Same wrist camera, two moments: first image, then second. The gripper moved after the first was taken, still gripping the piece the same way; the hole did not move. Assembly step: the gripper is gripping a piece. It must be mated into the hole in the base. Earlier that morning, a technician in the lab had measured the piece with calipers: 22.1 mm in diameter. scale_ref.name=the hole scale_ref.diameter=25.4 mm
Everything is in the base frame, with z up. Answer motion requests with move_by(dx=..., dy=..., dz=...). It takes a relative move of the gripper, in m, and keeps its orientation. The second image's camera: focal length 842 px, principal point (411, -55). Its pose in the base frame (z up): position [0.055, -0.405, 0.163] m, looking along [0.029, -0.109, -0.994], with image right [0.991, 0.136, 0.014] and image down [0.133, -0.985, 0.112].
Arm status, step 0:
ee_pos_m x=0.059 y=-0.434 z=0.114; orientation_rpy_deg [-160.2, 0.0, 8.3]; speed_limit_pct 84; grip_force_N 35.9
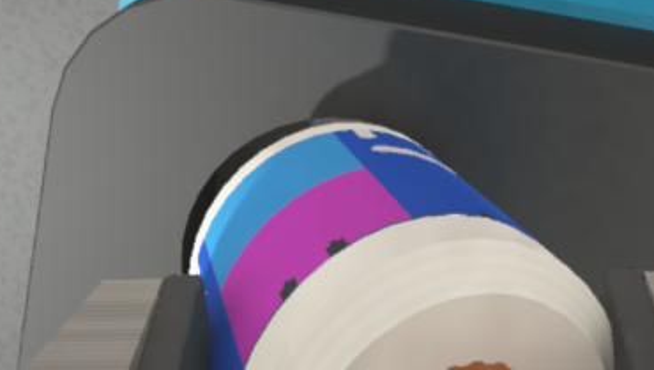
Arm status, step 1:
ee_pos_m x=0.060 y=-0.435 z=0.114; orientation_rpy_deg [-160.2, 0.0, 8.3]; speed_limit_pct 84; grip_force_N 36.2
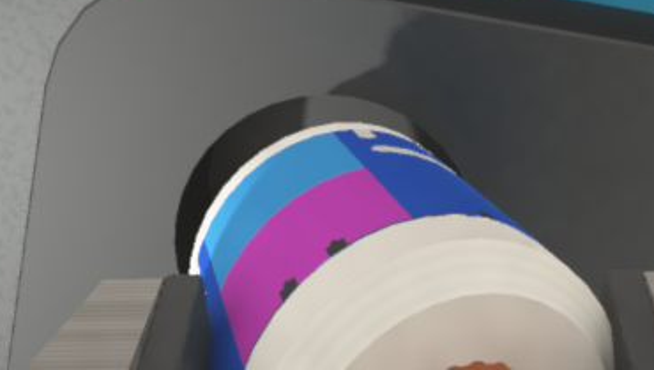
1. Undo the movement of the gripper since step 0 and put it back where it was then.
move_by(dx=-0.001, dy=0.001, dz=0.000)
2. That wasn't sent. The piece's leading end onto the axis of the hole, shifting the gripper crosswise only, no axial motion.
move_by(dx=0.000, dy=-0.001, dz=0.000)
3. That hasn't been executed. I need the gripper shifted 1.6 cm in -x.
move_by(dx=-0.016, dy=0.000, dz=0.000)
